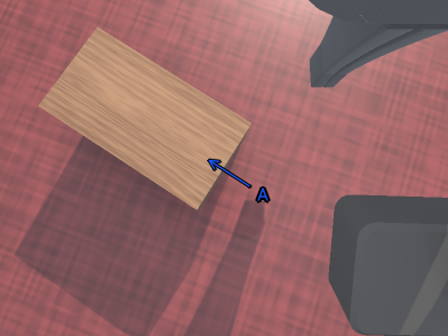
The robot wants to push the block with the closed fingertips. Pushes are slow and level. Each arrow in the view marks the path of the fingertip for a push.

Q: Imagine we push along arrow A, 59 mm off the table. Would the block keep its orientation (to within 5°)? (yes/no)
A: yes
